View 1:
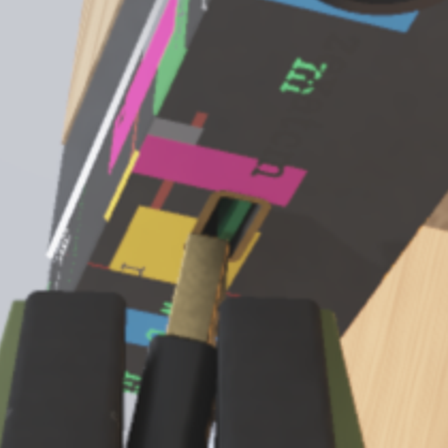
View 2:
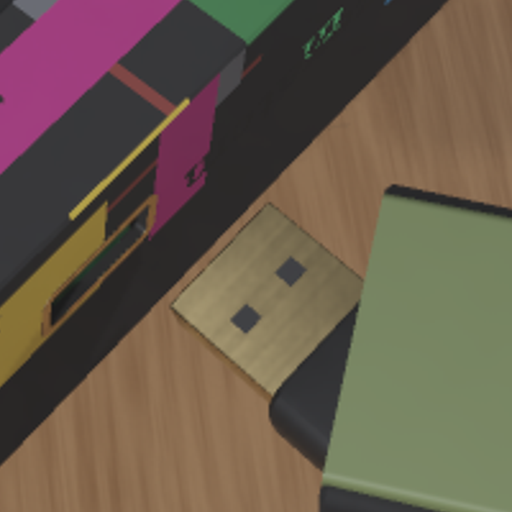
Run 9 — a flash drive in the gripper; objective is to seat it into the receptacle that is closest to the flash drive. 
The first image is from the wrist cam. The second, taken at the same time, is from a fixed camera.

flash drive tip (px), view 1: [208, 261]
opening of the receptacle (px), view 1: [226, 227]
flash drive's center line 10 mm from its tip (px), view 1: [189, 347]
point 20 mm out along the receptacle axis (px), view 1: [215, 390]
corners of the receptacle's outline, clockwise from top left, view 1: [220, 194], [263, 203], [231, 258], [190, 249]
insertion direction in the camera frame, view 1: [0.08, -0.69, 0.72]
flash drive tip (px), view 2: [223, 262]
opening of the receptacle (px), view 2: [99, 265]
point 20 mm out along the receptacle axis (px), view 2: [287, 413]
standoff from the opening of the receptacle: 8.4 mm
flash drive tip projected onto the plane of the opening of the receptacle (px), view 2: [145, 202]
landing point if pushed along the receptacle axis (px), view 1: [213, 195]
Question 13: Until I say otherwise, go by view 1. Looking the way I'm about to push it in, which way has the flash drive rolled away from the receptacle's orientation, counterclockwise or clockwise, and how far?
Counterclockwise, 15°.
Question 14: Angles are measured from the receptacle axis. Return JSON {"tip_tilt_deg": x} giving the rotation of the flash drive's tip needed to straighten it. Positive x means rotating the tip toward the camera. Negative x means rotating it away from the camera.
{"tip_tilt_deg": -4}
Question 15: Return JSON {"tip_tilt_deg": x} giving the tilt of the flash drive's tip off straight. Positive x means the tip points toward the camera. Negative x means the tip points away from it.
{"tip_tilt_deg": 4}
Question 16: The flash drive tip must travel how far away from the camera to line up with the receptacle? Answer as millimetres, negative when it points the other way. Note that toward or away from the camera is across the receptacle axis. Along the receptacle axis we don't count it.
6.2
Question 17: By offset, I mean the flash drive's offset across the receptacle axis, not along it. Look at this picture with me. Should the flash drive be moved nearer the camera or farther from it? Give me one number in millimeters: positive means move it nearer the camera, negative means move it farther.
-6.2 mm
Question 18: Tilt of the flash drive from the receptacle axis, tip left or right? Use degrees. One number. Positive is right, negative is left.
7
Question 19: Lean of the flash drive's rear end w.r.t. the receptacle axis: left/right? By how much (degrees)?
7° left
